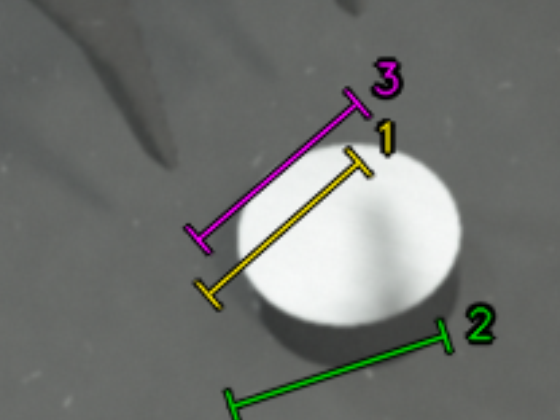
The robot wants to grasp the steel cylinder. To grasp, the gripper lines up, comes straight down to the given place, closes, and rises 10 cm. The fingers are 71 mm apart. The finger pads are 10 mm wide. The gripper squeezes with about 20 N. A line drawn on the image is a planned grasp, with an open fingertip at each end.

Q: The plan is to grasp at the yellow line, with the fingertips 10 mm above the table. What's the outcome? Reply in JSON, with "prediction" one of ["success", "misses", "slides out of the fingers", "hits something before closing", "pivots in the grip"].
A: {"prediction": "slides out of the fingers"}
